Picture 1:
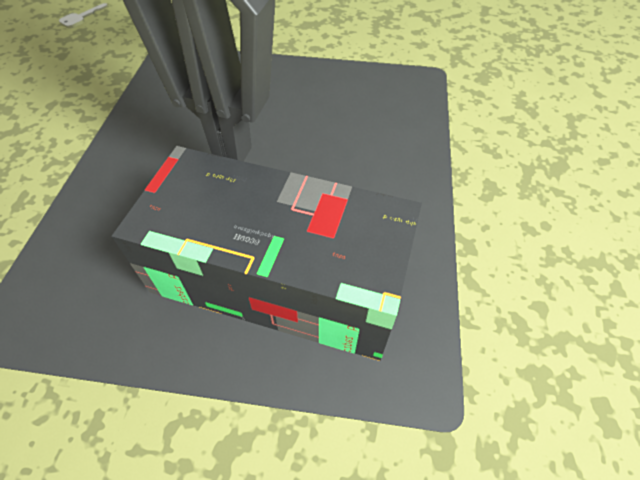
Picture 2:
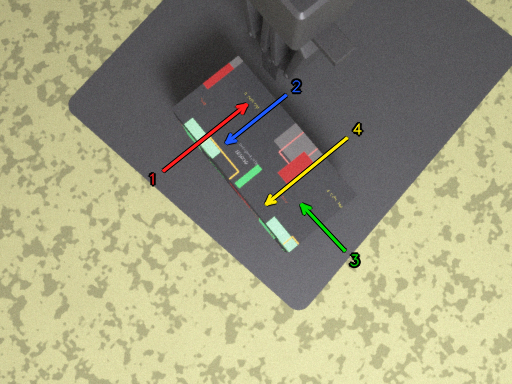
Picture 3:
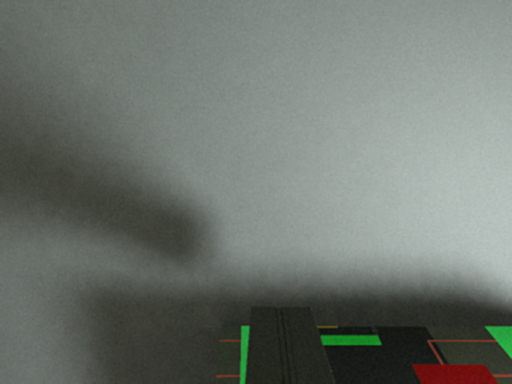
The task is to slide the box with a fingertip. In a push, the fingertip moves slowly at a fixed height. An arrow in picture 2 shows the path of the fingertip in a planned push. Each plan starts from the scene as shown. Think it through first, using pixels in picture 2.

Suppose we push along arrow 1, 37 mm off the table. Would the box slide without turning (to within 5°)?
Center of mass: (262, 158)
Path: (163, 170) to (246, 105)
Looking along the push, its line passes 43 mm left of the center of mass.
Pushing on the left turns it clockwise.
Answer: No.

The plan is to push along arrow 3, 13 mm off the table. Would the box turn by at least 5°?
Center of mass: (262, 158)
Path: (344, 250) to (301, 204)
The line of the push goes through the center of mass.
That leaves almost no lever to turn it.
Answer: No.
